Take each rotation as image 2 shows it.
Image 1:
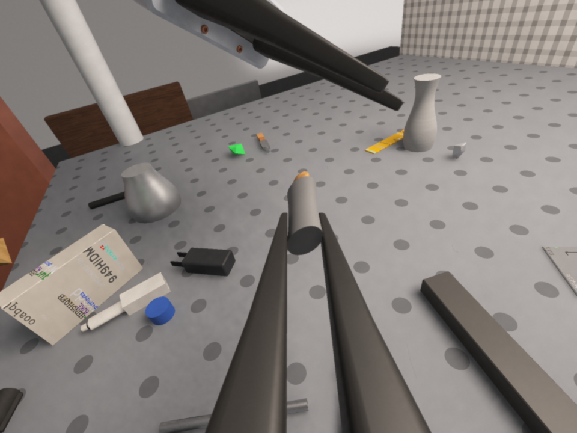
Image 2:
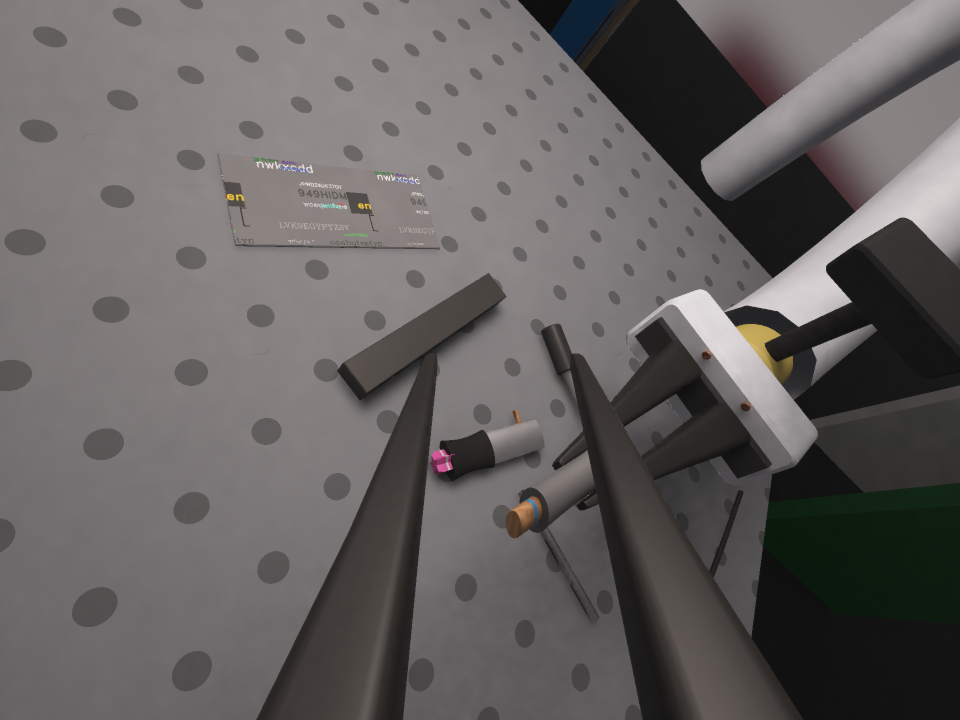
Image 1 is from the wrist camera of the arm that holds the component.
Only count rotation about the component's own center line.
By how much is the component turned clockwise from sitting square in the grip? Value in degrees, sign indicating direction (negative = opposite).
-31
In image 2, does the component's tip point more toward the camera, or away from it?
Toward
